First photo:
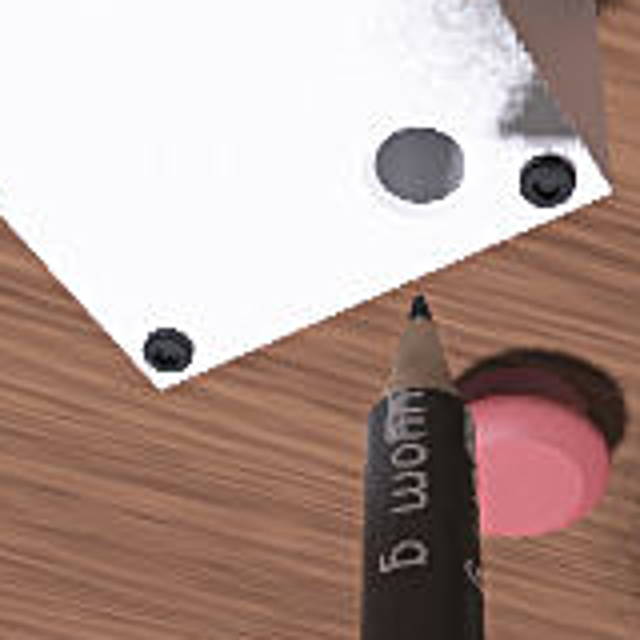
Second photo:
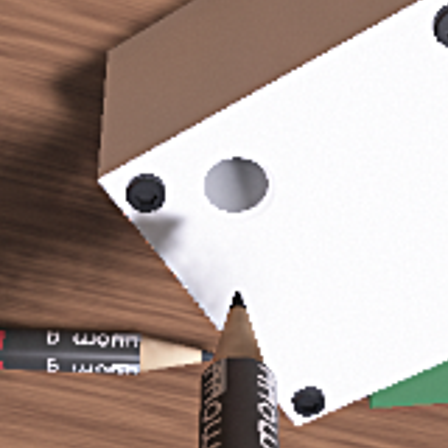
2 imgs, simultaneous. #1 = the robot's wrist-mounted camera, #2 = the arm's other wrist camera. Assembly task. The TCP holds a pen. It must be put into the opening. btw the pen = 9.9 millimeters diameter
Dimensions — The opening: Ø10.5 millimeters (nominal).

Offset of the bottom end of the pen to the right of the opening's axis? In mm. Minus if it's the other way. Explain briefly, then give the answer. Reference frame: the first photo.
Leading end at (419, 298), opening at (419, 171)
Gap along the axis ≈ 24.6 mm
Pushed straight in, it lands at (429, 160)
Its miss has a component of 8.8 px to the right
Scale that way ≈ 8.92 px/mm
Offset = 8.8 / 8.92 = 1.0 mm
So: 1.0

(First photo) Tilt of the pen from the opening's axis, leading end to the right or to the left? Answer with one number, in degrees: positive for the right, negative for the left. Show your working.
Leading end at (419, 298)
30 mm back along its center line: (421, 518)
If it were straight, that would be at (404, 518)
The difference has a component of 17.2 px to the right
At about 11.75 px/mm, that's 17.2 / 11.75 = 1.5 mm
Its tail end leans asin(1.5 / 30) = 3° that way, so its leading end points to the left
So: -3

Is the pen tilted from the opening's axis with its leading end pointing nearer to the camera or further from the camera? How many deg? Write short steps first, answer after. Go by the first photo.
If it were straight, the pen would be seen about 39° from end-on
It's seen about 39° from end-on
Its tail end leans 39 - 39 = 0°
So: 0°
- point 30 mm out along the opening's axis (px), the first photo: (406, 344)
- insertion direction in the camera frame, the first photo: [0.05, -0.66, 0.75]
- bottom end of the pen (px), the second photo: (237, 293)
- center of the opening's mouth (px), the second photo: (236, 189)
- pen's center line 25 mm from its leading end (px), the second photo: (238, 419)
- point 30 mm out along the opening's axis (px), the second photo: (247, 309)
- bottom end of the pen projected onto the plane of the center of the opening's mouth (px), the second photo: (229, 197)

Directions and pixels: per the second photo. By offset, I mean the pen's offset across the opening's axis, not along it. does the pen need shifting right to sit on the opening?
yes

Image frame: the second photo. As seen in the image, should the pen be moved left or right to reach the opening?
Right
